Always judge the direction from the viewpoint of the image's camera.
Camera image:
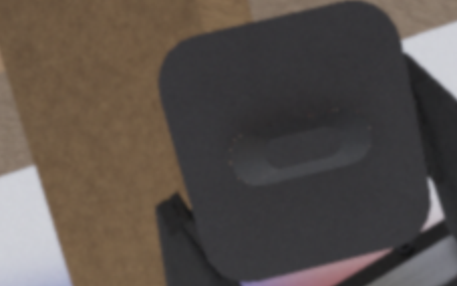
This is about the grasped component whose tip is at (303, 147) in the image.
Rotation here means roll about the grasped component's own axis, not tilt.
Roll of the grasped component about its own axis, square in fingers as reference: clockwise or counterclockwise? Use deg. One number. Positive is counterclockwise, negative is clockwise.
-17
